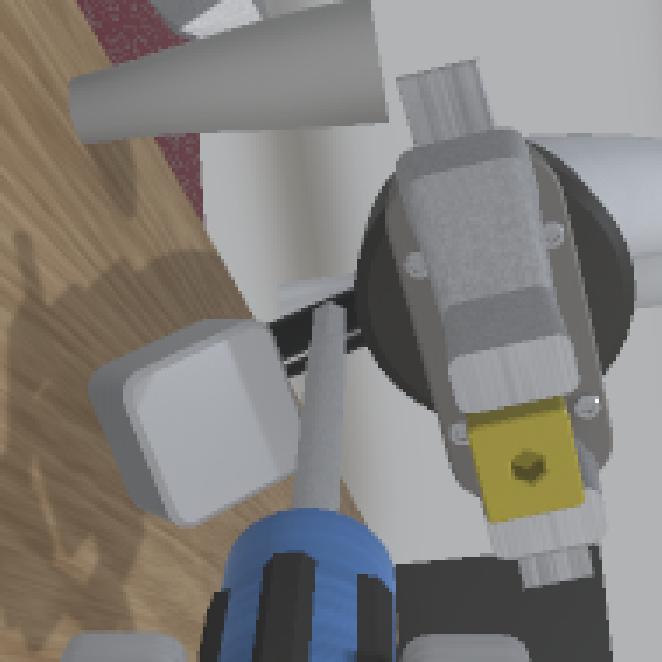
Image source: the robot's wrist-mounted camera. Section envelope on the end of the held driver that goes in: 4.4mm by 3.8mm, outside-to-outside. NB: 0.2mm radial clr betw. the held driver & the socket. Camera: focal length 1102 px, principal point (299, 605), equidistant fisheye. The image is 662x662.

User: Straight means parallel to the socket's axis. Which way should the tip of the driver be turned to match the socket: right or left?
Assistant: Right
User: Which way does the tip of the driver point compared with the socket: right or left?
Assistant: Left
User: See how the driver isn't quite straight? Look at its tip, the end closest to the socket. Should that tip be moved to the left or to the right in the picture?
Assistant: Right
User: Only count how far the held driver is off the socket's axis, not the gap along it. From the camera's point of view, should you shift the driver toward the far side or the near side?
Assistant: The far side
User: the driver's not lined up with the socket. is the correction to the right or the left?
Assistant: to the right
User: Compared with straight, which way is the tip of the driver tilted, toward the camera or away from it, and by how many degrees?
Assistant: Toward the camera, 7°
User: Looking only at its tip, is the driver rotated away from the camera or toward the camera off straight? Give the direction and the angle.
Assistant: Toward the camera, 7°
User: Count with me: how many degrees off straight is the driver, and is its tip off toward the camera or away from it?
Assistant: 7 degrees, toward the camera.
